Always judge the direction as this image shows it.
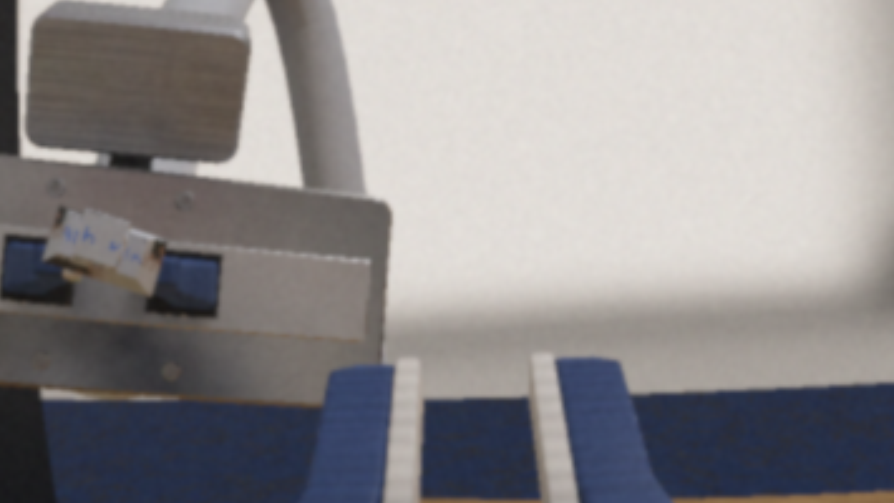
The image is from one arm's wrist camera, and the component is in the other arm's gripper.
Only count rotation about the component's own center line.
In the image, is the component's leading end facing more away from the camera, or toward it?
toward
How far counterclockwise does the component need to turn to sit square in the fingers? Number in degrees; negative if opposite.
+12
